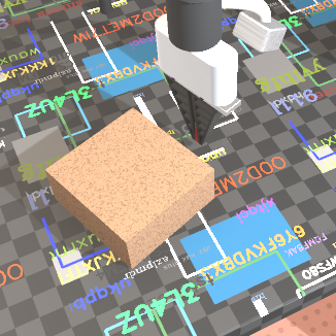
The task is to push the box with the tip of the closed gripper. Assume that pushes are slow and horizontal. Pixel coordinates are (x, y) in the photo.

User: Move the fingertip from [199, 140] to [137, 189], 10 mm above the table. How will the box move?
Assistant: It slides along with almost no turn.

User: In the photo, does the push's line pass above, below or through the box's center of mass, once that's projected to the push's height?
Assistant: Through it

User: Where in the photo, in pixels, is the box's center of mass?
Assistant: [132, 184]

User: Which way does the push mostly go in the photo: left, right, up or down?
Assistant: left
